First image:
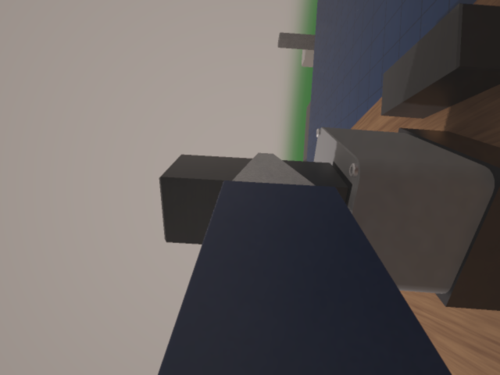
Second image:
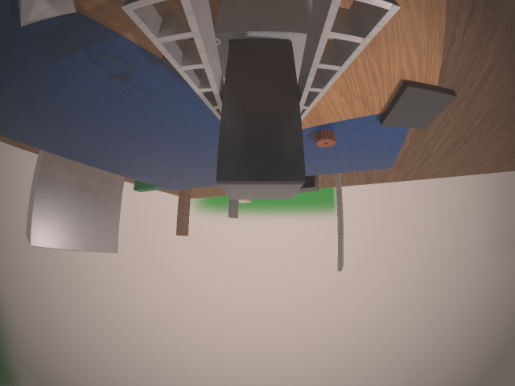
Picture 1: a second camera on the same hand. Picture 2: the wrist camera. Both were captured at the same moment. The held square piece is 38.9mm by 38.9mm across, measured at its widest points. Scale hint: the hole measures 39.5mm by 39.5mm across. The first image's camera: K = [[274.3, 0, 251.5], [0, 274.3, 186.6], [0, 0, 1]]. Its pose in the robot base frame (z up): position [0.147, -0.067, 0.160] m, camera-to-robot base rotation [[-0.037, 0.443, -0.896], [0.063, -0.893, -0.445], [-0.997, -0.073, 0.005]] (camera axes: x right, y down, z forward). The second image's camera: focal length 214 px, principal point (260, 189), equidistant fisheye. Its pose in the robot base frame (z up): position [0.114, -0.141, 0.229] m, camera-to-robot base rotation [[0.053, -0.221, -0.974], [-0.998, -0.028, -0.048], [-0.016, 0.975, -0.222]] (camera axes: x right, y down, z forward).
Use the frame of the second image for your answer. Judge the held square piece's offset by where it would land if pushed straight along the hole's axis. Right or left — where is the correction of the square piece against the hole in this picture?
Left

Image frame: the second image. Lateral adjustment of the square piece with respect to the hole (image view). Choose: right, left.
Left

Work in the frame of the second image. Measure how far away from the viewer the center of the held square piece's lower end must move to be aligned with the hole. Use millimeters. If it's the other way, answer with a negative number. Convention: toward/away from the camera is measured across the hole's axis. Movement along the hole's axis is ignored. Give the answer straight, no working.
0

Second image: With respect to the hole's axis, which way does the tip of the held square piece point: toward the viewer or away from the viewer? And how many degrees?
Away, 0.1°

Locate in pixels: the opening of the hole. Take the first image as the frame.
(335, 202)

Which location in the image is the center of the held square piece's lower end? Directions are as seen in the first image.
(334, 204)

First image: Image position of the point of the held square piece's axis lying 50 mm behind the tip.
(249, 199)

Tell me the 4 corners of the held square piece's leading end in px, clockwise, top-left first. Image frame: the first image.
(332, 165), (349, 188), (336, 249), (323, 216)

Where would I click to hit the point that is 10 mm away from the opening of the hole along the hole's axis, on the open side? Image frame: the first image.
(318, 201)

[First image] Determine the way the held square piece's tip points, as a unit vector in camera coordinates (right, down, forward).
[1.00, 0.06, -0.01]

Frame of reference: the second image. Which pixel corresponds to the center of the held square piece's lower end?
(260, 59)

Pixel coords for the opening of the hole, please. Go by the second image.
(259, 59)

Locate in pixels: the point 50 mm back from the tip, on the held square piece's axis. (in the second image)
(260, 117)

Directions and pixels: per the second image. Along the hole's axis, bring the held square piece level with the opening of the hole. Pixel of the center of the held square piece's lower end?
(260, 59)

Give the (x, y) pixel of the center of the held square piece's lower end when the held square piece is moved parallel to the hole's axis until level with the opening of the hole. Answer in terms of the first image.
(335, 204)
